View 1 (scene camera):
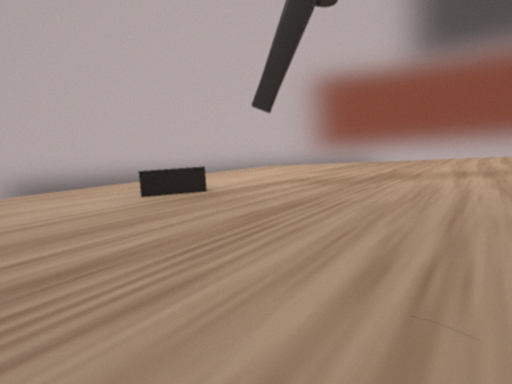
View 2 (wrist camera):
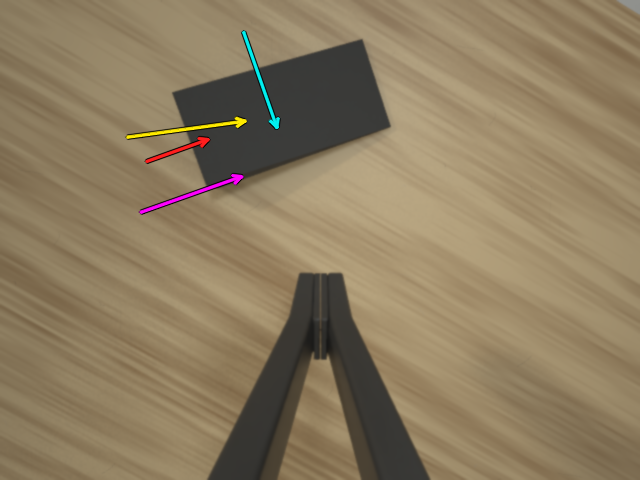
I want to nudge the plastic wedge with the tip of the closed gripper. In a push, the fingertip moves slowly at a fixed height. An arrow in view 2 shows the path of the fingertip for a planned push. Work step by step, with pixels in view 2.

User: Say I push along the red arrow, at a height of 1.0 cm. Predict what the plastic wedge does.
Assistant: Center of mass: (264, 120)
Path: (146, 161) to (207, 139)
The line of the push goes through the center of mass.
That leaves almost no lever to turn it.
Answer: It slides along with almost no turn.
